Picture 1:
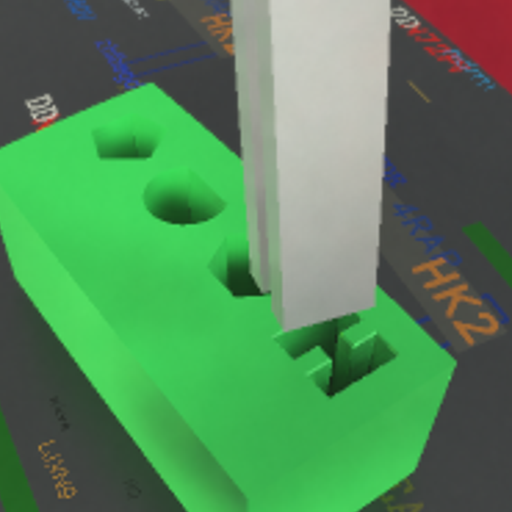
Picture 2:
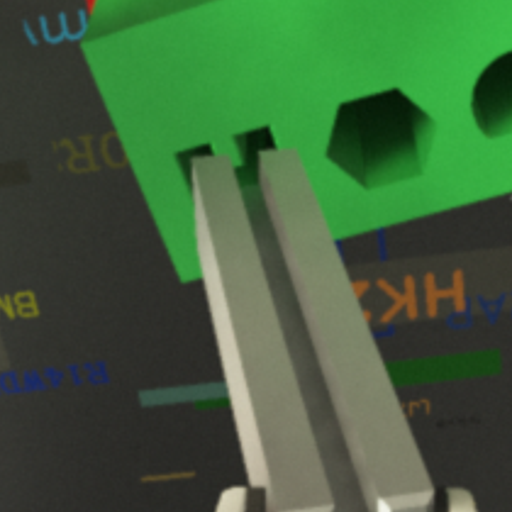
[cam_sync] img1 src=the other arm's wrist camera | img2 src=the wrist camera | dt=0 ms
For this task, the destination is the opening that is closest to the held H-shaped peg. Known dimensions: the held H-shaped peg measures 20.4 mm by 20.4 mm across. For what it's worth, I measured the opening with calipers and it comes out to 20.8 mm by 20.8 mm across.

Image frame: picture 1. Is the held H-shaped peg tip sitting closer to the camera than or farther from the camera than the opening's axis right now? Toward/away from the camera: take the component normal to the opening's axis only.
closer
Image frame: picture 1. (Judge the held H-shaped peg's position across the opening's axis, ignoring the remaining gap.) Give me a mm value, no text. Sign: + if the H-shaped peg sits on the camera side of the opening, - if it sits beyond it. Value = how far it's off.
2
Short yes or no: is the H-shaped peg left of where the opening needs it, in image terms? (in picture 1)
Yes
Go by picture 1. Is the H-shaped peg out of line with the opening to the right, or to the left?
left
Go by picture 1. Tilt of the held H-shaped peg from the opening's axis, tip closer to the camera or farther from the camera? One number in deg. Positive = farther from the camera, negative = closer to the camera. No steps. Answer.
-7.3
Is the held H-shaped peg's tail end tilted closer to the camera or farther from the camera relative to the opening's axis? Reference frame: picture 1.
farther
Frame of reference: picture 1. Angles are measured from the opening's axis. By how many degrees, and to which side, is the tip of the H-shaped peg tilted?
5.2° to the right
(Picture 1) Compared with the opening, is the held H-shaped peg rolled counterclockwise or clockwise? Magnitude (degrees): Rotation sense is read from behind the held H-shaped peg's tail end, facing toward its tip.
clockwise, 16.5 degrees
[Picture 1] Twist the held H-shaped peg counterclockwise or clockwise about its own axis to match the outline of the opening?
counterclockwise
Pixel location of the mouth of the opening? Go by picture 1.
(335, 345)
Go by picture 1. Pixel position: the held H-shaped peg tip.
(311, 293)
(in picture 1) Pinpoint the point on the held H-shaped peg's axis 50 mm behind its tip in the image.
(308, 85)
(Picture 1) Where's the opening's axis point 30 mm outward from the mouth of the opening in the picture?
(349, 259)
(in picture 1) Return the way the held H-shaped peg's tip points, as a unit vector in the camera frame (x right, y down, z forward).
[0.05, 0.63, 0.78]
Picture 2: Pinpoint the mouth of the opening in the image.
(238, 180)
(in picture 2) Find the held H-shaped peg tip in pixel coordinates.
(245, 196)
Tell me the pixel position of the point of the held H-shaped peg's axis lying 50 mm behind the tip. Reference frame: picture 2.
(287, 337)
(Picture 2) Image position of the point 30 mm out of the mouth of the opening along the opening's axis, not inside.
(235, 255)
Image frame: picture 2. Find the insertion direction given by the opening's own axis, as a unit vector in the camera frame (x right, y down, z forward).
[-0.05, -0.56, 0.83]
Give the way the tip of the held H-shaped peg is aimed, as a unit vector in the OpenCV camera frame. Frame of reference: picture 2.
[-0.21, -0.53, 0.82]
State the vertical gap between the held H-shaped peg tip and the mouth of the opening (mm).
19 mm
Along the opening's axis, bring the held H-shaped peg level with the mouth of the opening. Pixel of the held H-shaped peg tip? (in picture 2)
(246, 151)
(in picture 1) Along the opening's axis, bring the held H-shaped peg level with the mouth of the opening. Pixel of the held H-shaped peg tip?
(305, 346)
